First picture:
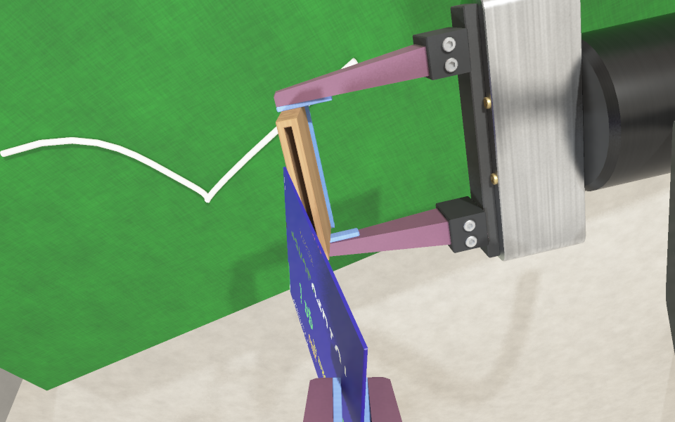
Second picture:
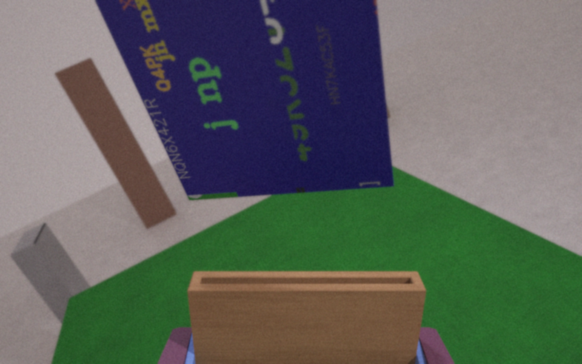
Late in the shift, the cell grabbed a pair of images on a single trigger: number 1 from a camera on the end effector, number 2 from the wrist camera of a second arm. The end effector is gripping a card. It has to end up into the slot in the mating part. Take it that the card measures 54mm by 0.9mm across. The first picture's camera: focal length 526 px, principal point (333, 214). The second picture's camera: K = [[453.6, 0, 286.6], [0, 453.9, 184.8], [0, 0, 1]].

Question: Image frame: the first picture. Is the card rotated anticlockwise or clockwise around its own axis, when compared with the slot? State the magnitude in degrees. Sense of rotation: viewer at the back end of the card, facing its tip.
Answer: 10 deg clockwise

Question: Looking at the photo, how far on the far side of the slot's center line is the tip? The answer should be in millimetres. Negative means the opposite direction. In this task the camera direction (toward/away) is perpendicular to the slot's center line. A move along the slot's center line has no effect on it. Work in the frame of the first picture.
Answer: 7.2

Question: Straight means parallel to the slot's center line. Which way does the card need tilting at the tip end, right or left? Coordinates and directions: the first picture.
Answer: Right

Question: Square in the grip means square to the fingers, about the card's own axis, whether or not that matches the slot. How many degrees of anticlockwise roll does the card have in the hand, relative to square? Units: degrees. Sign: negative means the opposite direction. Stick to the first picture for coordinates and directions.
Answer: 0

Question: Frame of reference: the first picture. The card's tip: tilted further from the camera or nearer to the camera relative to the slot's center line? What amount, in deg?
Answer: 6 deg nearer

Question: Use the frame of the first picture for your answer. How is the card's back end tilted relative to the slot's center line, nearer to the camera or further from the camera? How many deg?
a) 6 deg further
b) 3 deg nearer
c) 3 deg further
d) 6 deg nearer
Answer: a
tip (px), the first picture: (287, 232)
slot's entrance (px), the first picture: (303, 195)
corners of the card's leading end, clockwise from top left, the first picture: (283, 170), (285, 170), (291, 286), (289, 287)
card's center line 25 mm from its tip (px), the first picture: (303, 273)
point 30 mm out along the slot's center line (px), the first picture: (297, 224)
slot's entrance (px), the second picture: (306, 279)
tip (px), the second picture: (286, 193)
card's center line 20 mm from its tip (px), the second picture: (267, 128)
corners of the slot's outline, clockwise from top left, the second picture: (201, 276), (410, 276), (413, 283), (199, 283)
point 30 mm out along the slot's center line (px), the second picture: (308, 175)
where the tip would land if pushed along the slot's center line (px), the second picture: (286, 267)
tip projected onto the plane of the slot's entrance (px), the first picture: (293, 209)

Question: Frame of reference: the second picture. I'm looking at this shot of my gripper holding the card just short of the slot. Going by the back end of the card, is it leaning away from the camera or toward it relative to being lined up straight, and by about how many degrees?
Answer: Toward the camera, 15°

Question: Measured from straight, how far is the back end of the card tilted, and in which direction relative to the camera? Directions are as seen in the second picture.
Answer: 15°, toward the camera
